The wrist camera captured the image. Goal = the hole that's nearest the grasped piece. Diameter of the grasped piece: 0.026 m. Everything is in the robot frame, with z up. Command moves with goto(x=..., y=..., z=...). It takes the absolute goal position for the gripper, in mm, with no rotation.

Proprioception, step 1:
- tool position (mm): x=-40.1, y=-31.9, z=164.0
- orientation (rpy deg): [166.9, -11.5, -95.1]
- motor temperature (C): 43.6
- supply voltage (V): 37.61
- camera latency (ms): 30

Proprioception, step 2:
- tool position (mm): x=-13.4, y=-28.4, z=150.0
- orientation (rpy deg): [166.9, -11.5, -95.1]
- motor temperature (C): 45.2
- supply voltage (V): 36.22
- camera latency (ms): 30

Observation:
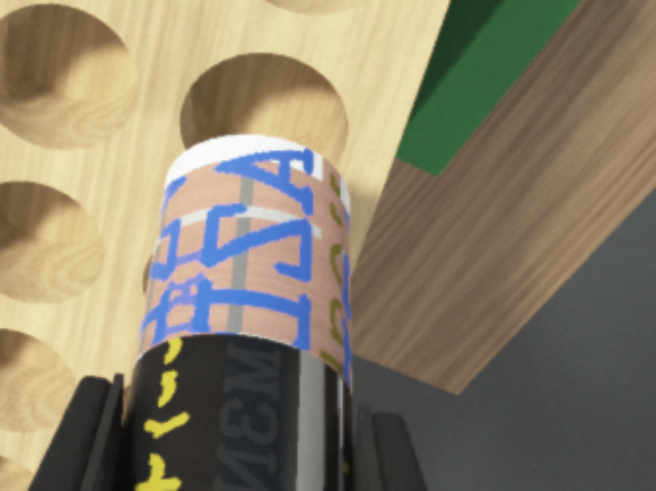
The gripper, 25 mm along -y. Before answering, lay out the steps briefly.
Now at x=-13.4, y=-28.4, z=150.0
Move by x=0.0, y=-25.0, z=0.0
x: -13.4 + 0.0 = -13.4
y: -28.4 - 25.0 = -53.4
z: 150.0 + 0.0 = 150.0
Answer: goto(x=-13.4, y=-53.4, z=150.0)
